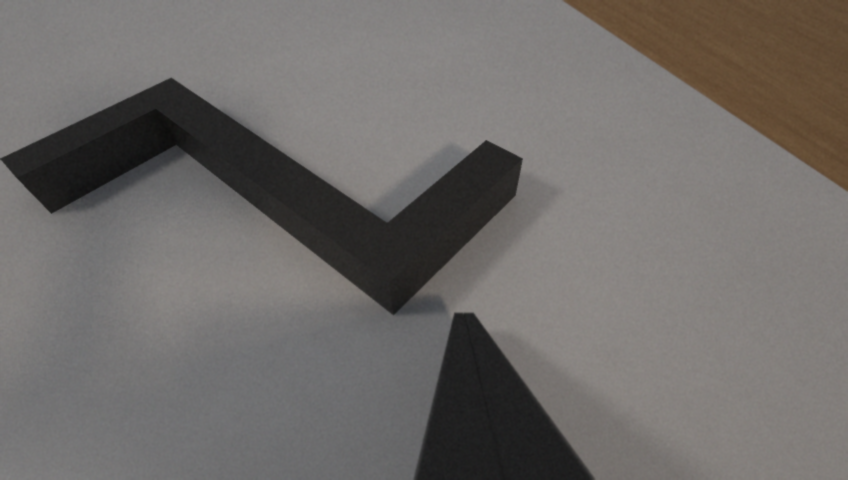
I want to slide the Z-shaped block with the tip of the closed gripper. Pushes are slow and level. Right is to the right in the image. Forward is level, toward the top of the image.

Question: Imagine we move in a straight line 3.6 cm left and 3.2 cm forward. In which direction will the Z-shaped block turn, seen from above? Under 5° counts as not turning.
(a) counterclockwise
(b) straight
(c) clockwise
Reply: b

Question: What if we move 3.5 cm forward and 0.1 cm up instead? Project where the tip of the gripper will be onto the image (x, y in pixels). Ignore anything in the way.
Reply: [456, 236]

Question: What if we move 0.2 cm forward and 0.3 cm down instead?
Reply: [462, 330]
